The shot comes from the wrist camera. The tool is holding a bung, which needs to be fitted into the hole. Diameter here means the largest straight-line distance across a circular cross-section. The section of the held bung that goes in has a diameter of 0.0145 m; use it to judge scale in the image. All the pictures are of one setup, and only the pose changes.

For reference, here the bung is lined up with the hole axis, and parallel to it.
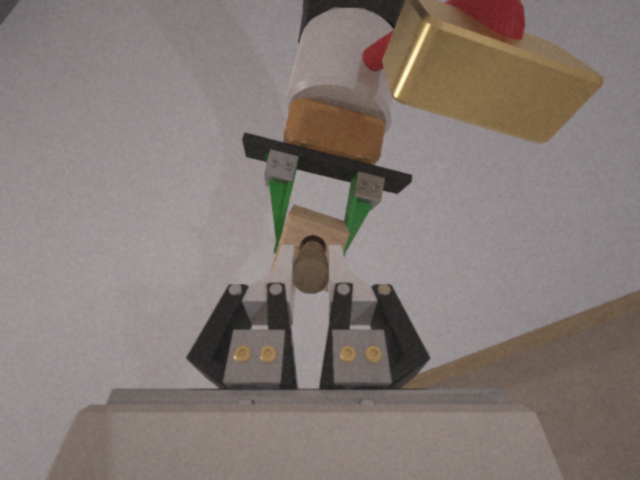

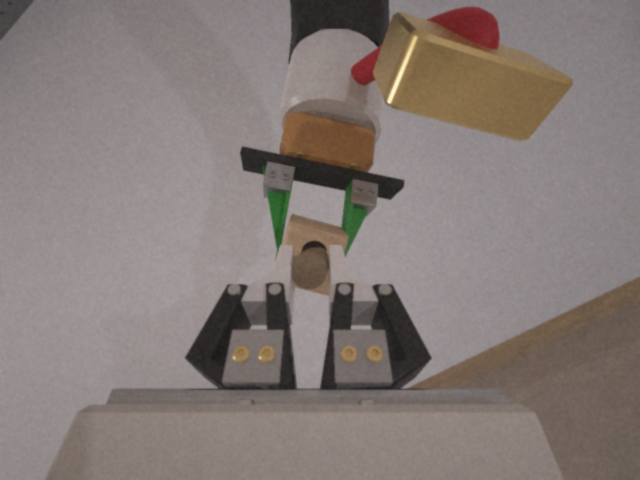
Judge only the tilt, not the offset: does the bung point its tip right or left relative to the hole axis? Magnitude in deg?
8° right
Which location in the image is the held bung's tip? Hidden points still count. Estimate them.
(318, 257)
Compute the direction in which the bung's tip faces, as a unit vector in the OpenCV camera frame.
[0.10, -0.07, 0.99]

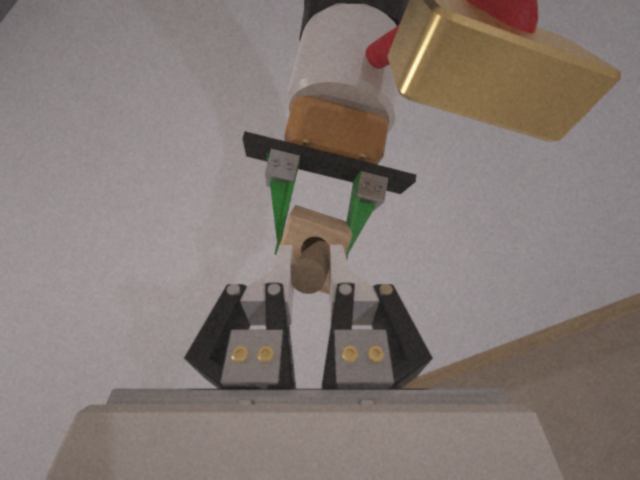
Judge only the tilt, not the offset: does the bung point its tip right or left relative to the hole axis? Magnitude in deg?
10° right
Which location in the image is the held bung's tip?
(321, 251)
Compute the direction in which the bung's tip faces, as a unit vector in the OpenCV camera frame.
[0.17, -0.24, 0.96]
